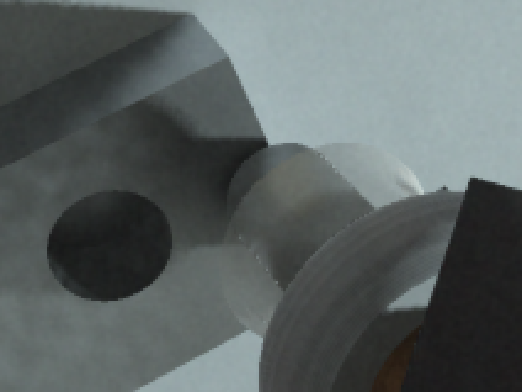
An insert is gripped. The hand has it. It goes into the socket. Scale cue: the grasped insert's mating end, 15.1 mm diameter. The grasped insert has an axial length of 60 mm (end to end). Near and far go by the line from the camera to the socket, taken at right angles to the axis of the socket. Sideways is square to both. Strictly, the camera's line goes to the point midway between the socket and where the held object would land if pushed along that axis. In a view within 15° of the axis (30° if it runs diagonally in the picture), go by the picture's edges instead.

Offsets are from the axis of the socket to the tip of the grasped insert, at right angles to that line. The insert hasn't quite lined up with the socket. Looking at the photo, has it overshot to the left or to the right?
It has overshot to the right.

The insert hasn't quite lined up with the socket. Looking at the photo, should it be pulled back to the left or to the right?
It should be pulled back to the left.

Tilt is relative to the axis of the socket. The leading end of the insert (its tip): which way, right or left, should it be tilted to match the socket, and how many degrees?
Right, 4°

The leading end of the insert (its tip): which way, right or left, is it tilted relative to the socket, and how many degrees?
Left, 4°

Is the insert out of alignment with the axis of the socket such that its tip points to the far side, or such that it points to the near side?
Near side

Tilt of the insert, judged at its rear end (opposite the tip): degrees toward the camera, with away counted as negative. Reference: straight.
-3°

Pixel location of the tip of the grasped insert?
[278, 194]

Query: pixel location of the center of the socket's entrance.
[110, 247]

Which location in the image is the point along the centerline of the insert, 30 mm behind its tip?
[380, 305]

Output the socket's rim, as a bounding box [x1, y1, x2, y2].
[47, 190, 172, 301]

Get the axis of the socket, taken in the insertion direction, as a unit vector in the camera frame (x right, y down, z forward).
[-0.42, -0.48, 0.77]

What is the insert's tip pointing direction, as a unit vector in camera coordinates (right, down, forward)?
[-0.49, -0.48, 0.73]

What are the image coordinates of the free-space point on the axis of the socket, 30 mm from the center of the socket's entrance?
[169, 370]

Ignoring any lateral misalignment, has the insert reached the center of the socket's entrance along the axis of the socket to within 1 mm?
Yes

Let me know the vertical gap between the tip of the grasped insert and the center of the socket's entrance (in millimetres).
0.7 mm

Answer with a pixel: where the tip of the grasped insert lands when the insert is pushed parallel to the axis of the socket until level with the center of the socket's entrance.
[277, 191]
